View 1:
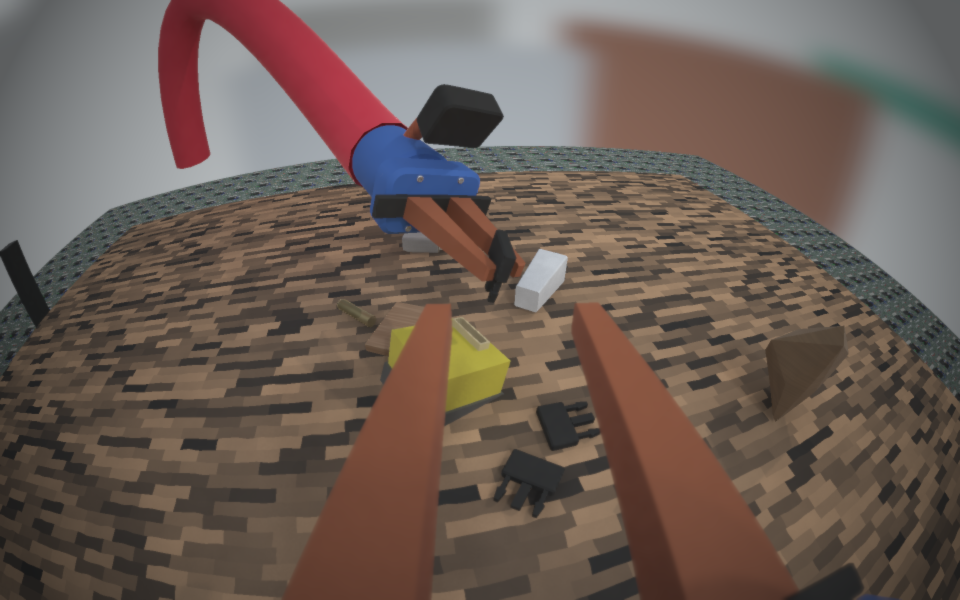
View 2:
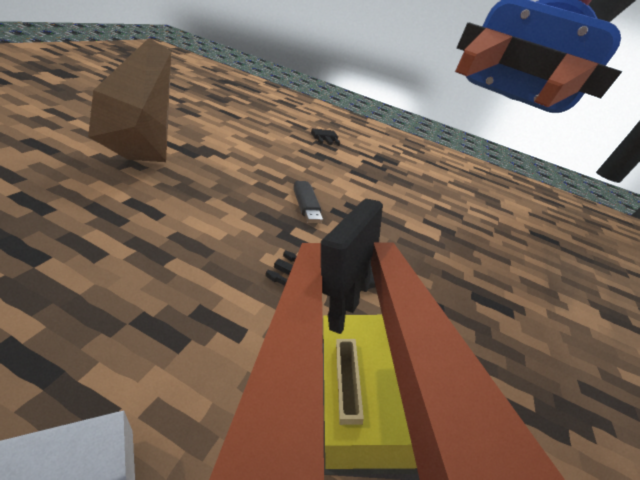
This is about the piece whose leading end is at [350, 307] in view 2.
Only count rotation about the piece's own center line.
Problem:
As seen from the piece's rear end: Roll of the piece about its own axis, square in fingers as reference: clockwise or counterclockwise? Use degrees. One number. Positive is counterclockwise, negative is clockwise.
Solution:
-28
